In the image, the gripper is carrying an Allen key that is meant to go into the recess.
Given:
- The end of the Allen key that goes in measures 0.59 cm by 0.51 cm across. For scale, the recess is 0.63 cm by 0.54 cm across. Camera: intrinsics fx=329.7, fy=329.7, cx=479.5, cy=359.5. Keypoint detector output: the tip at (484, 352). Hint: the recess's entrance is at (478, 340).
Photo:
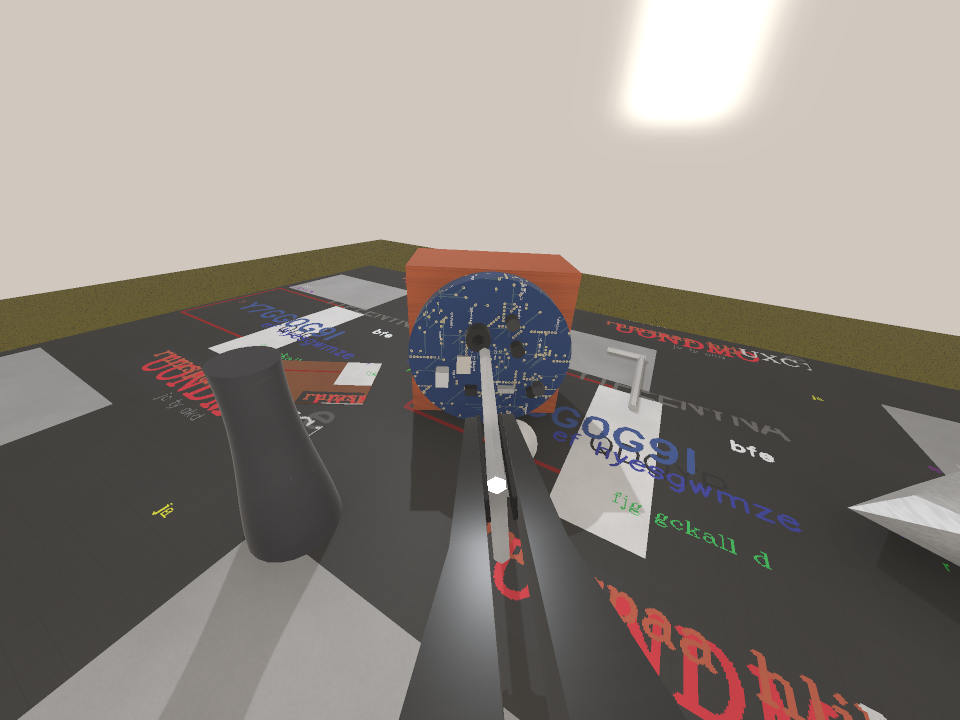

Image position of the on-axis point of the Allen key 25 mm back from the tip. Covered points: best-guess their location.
(487, 379)

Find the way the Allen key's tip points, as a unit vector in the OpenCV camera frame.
[-0.03, -0.48, 0.88]

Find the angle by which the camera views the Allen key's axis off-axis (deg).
28

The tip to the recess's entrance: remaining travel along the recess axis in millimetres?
7 mm

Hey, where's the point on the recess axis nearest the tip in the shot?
(478, 347)

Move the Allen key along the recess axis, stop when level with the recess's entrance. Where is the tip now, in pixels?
(484, 345)

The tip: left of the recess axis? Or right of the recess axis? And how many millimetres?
3 mm right

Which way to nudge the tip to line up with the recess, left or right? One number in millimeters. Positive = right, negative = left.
-3

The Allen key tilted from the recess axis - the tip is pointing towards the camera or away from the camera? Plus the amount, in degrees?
0°

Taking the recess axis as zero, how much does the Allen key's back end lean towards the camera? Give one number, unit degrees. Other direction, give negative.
0

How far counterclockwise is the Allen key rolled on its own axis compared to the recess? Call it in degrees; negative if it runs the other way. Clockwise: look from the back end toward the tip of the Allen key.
7

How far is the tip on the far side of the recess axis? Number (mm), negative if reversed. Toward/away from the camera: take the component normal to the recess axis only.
3

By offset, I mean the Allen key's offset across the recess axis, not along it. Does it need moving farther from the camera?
No.
